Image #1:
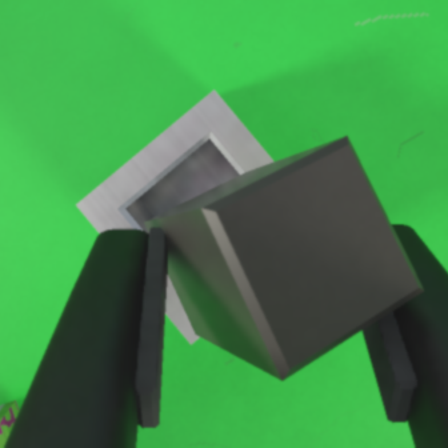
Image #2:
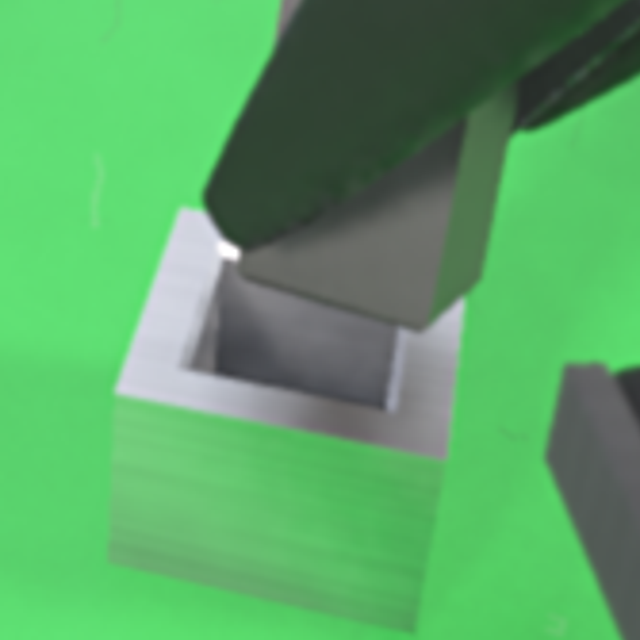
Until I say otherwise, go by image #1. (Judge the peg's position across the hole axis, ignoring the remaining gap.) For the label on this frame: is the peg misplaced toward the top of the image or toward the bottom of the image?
Bottom
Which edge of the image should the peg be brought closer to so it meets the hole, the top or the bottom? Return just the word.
top
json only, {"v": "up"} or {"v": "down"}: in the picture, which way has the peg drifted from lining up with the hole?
{"v": "down"}
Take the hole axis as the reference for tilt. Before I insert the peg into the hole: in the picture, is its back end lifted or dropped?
Lifted
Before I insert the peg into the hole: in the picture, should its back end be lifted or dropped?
Dropped
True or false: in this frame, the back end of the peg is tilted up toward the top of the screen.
True
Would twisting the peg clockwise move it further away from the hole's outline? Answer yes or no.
Yes
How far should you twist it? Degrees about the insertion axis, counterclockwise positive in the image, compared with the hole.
+15
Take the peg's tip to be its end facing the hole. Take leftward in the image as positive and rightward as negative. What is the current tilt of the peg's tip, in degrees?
16°
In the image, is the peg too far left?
No
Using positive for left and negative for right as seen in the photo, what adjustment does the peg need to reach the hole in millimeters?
+2 mm
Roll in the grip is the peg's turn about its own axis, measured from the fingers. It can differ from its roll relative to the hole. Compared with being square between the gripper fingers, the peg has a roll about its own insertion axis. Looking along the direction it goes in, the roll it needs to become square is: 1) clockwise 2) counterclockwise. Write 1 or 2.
1
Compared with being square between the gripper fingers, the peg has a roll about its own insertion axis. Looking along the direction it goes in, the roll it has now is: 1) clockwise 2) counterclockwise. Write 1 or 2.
2
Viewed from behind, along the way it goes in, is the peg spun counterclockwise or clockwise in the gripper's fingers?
counterclockwise
